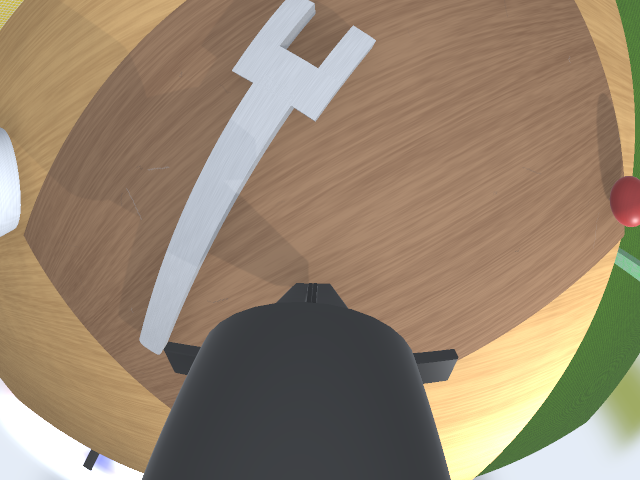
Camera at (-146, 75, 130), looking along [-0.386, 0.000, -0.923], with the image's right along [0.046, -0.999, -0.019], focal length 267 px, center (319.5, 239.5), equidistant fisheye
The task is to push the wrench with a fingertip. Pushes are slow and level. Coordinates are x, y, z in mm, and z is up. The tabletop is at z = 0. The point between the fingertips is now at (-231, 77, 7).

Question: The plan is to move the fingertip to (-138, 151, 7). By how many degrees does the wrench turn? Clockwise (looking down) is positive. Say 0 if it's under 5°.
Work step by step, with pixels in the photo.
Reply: The push goes from (313, 294) to (174, 122).
In the photo, it goes mostly up.
The center of mass is at (208, 206).
The push's line passes right of the center of mass.
Pushing up, right of the center of mass, turns it counterclockwise.
Answer: -21
